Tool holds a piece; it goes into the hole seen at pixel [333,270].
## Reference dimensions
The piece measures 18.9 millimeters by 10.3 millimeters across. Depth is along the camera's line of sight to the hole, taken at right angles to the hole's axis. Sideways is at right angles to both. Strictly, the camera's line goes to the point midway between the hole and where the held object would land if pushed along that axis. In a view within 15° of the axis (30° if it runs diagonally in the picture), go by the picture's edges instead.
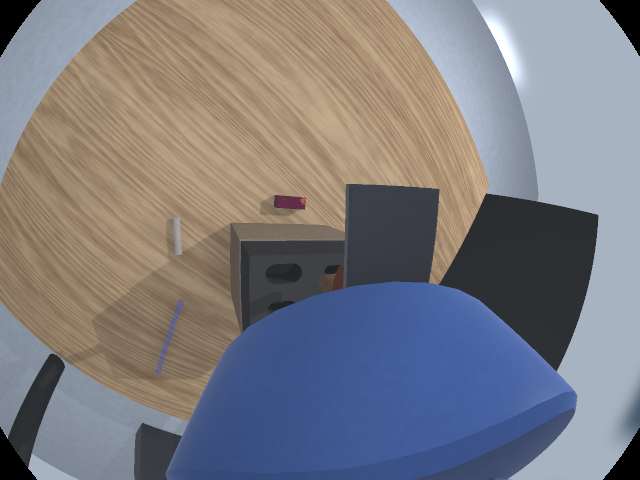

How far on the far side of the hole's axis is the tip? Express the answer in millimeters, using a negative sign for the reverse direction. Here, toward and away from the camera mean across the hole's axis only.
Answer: -14.1

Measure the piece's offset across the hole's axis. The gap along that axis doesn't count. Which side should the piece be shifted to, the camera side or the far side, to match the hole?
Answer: The far side, 14.1 mm.

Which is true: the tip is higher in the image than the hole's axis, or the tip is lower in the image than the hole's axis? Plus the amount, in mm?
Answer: Lower, 8.5 mm

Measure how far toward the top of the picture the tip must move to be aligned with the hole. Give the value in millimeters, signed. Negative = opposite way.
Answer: 8.5

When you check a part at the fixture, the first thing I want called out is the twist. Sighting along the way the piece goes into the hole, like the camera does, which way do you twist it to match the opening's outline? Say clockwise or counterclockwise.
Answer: clockwise

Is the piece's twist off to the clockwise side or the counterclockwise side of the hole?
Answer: counterclockwise

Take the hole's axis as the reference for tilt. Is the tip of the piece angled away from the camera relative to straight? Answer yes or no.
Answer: yes

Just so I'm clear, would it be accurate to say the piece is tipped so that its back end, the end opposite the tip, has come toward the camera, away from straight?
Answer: Yes
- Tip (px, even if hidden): [330, 280]
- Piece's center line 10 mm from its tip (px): [332, 282]
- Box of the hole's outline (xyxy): [324, 265, 342, 276]
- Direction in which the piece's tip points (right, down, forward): [-0.12, 0.01, 0.99]
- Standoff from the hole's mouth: 23.0 mm
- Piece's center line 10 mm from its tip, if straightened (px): [336, 285]
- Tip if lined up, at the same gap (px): [347, 279]
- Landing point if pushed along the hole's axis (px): [317, 270]
